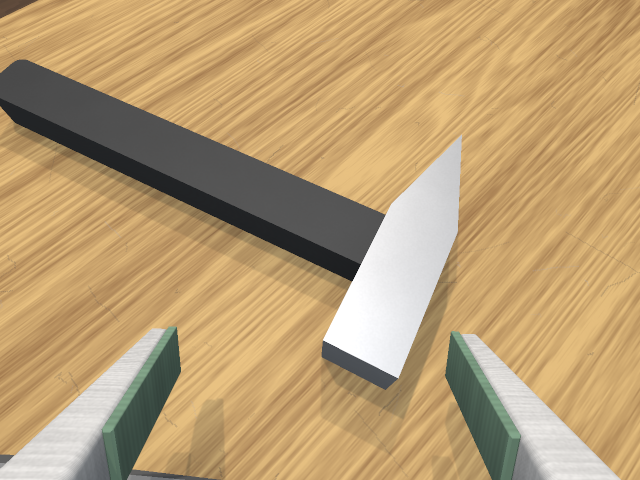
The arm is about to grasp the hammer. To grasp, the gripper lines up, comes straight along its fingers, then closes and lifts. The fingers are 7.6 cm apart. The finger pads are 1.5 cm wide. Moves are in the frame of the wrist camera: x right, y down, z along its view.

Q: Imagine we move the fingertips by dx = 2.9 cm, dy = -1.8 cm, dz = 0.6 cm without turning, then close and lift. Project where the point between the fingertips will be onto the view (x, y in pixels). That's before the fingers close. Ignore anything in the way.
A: [411, 286]

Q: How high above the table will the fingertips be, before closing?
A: 3.6 cm

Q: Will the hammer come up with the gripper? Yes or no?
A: No

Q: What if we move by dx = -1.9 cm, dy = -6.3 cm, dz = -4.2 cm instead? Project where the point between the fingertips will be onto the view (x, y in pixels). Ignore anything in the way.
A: [210, 74]
